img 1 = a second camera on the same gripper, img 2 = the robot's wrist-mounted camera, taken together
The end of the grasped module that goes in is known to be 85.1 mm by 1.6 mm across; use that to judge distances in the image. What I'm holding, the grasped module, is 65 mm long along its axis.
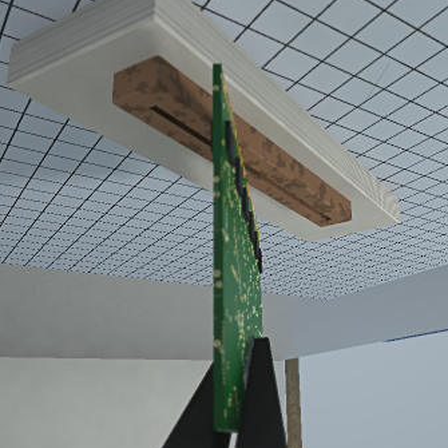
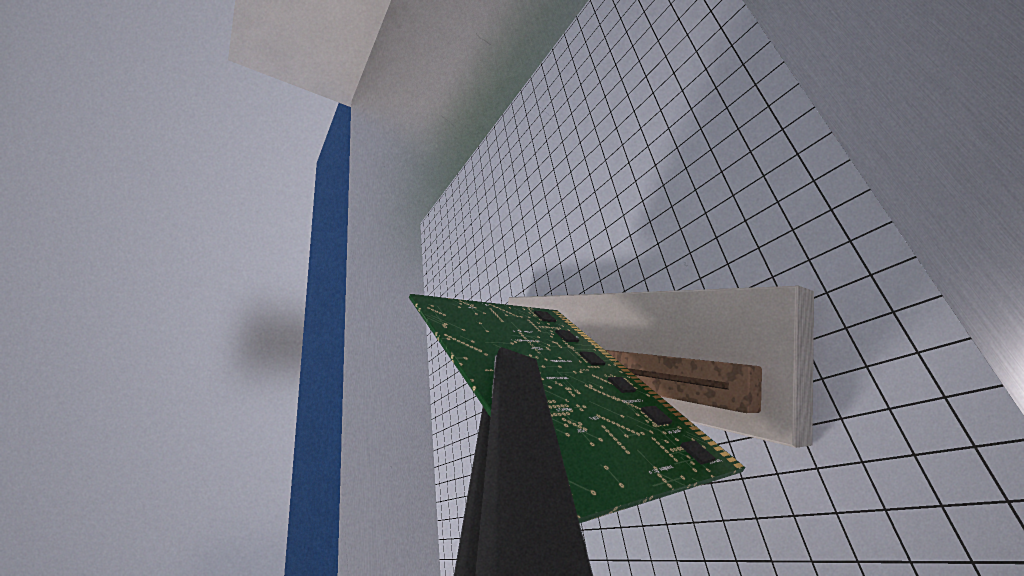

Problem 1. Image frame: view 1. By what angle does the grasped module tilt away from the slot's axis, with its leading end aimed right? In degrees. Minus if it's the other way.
-1
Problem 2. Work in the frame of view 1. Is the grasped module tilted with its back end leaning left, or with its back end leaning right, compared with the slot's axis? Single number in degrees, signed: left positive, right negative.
-1
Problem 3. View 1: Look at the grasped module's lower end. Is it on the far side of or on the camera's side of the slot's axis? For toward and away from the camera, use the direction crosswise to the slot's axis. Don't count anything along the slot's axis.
Camera's side
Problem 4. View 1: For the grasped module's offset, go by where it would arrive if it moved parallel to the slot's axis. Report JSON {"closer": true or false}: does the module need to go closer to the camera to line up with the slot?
{"closer": false}
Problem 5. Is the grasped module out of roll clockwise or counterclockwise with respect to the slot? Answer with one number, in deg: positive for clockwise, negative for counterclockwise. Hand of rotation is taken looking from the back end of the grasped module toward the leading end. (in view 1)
29
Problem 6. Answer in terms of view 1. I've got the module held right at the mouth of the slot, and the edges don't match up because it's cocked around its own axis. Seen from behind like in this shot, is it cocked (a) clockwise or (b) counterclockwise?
a
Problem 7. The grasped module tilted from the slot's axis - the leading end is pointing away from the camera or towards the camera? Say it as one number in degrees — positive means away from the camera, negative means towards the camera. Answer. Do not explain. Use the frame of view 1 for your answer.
3
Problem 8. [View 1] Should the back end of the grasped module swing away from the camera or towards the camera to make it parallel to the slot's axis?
Away
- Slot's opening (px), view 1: [262, 177]
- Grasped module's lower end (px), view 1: [242, 171]
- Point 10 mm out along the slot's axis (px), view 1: [263, 210]
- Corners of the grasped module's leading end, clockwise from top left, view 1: [214, 70], [222, 69], [258, 229], [253, 229]
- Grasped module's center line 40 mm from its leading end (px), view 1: [246, 322]
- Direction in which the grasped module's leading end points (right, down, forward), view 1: [-0.07, -0.94, 0.34]
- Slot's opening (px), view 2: [611, 368]
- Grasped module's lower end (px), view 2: [629, 373]
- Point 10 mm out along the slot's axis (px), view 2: [591, 367]
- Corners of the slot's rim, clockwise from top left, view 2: [539, 355], [722, 381], [722, 388], [539, 360]
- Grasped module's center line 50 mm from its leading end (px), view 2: [512, 374]
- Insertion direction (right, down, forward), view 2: [0.81, 0.15, 0.56]
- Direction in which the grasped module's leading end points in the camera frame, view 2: [0.79, 0.12, 0.60]
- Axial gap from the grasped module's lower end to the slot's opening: 2.4 mm
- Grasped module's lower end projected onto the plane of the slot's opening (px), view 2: [634, 373]
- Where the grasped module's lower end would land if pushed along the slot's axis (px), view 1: [242, 162]
